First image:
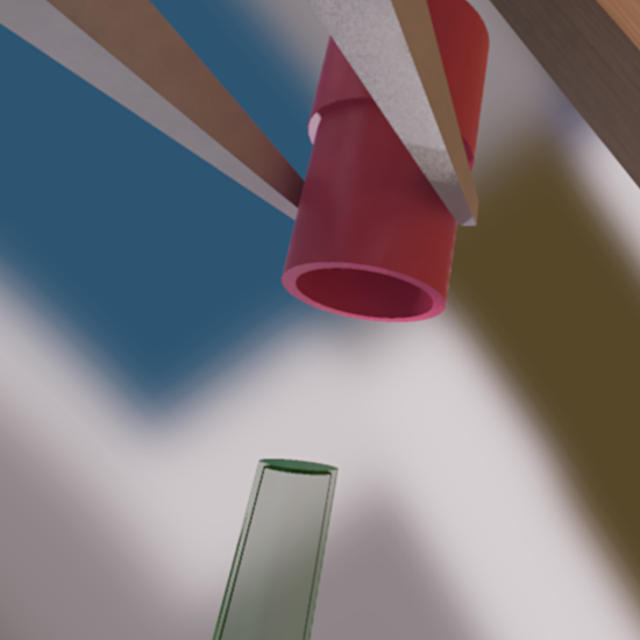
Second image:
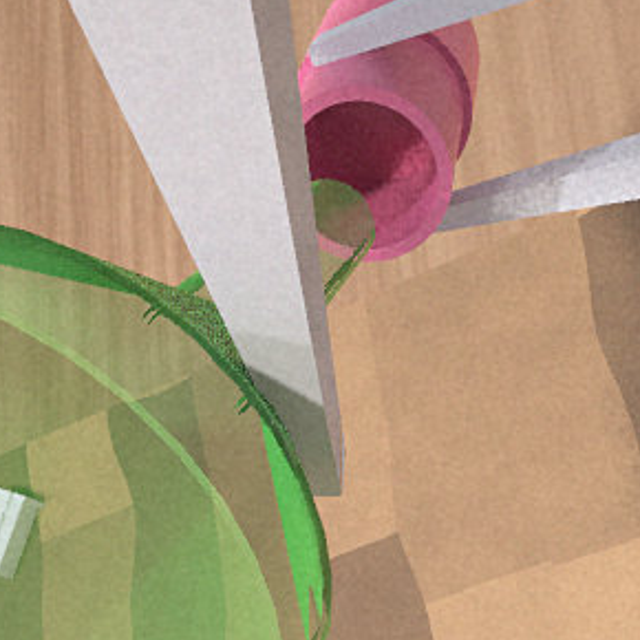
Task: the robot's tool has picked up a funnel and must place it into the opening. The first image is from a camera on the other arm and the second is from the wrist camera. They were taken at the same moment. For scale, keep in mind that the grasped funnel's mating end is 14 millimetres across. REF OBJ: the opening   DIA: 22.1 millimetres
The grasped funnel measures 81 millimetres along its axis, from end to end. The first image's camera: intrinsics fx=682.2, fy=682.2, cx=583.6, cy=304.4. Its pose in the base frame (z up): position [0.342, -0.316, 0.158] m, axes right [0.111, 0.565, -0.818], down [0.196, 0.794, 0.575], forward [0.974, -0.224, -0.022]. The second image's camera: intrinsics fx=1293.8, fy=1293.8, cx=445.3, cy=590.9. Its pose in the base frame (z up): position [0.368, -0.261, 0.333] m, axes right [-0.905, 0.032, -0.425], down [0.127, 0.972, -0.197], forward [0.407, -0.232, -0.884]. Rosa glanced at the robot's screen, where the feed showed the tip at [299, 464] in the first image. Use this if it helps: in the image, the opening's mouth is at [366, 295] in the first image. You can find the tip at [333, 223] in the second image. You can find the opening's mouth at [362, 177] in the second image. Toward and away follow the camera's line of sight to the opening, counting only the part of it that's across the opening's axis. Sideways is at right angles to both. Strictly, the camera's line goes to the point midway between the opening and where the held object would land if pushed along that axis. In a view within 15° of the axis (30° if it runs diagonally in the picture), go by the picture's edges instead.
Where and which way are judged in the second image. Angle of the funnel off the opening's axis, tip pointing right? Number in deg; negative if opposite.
13
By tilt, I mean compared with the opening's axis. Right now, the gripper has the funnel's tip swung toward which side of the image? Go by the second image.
Right
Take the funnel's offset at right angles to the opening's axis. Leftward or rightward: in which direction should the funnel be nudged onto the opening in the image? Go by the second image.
Rightward
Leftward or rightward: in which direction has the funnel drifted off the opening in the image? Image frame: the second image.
Leftward
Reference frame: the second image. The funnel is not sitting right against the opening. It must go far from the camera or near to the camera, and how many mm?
Far from the camera, by 4.7 mm.
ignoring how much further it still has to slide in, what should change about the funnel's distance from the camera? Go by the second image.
make it farther
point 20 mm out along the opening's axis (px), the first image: [344, 414]
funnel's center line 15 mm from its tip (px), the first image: [277, 568]
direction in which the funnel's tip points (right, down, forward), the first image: [0.15, -0.98, 0.16]
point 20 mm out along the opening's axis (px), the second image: [345, 234]
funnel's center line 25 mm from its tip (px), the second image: [254, 303]
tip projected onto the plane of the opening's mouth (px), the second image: [359, 143]
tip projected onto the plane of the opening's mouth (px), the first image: [334, 291]
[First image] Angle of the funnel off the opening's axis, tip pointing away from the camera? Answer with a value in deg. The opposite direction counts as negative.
-13
